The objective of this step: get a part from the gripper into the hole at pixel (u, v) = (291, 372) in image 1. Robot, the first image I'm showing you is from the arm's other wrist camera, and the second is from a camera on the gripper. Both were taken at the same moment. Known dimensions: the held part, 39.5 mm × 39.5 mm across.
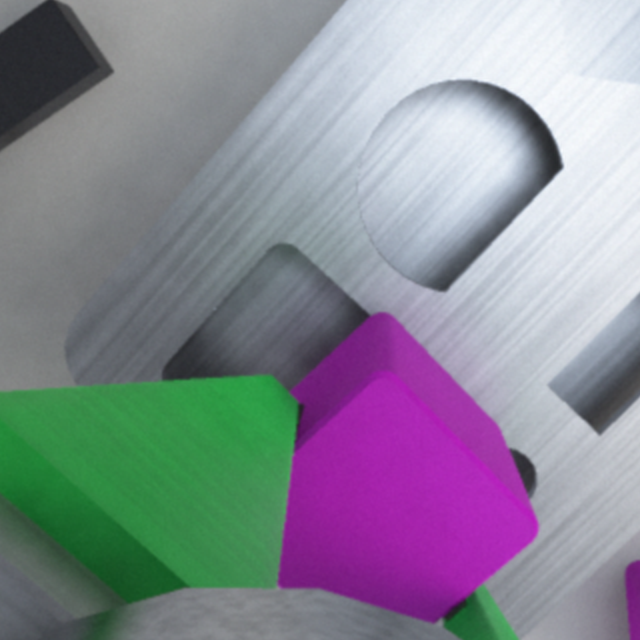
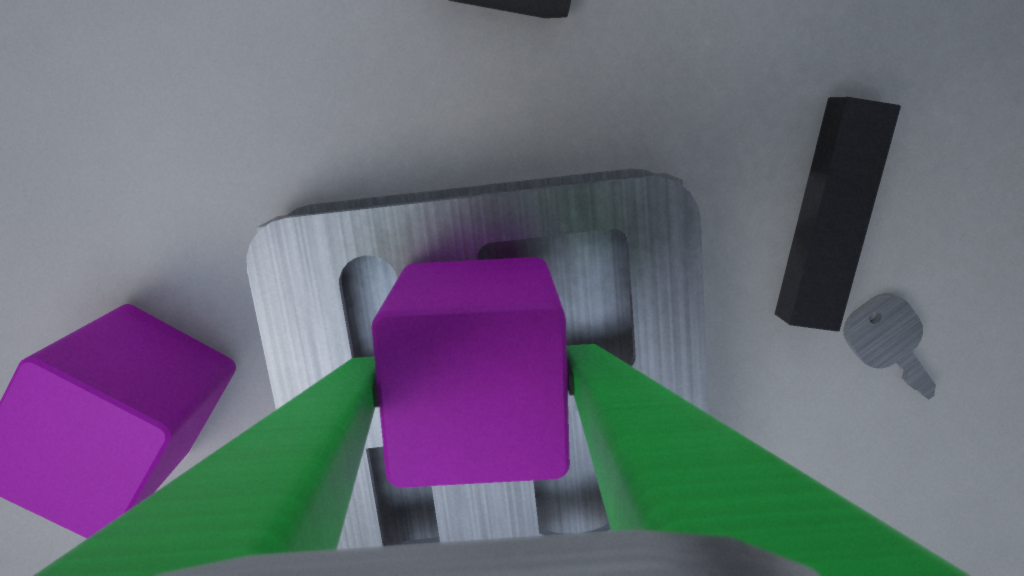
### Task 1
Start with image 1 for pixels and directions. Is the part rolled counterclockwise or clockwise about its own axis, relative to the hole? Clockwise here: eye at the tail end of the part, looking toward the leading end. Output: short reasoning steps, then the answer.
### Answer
Across its leading end, its midline runs from [317, 487] to [443, 373]
Matched to the hole, that would run from [321, 490] to [439, 370]
So it's rolled about 4° clockwise
Answer: Clockwise
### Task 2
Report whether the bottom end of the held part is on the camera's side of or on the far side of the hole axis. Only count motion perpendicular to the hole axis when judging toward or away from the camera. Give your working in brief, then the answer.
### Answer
Image 1: leading end at [379, 431], hole at [291, 372]
Image 2: leading end at [478, 329], hole at [558, 308]
Let g be the gap along the axis, d the offset away from image 1's camera, and s the offset to the right in image 1
s ≈ 20.6 mm
In image 1 it looks 5.0 mm out along the axis: 0.26 g + 0.94 d - 0.2 s = 5.0
In image 2 it looks -2.0 mm out along the axis: 0.3 g - 0.9 d + 0.31 s = -2.0
Solving: g = 0.6 mm, d = 9.5 mm
Answer: Far side
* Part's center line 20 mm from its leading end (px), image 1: [379, 464]
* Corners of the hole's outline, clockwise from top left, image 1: [282, 233], [428, 367], [299, 500], [153, 377]
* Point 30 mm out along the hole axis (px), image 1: [275, 413]
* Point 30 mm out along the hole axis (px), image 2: [571, 344]
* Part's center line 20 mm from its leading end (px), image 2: [476, 353]
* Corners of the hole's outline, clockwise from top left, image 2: [475, 244], [627, 227], [636, 369], [492, 386]
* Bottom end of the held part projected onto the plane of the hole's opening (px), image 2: [478, 328]
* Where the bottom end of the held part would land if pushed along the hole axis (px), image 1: [379, 430]
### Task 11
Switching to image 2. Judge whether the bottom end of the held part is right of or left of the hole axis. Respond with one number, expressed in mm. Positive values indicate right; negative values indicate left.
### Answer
-22.6
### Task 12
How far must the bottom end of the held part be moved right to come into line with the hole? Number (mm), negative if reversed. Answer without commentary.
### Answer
22.6
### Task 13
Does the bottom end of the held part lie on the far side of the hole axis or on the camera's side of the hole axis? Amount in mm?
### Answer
2.2 mm to the far side
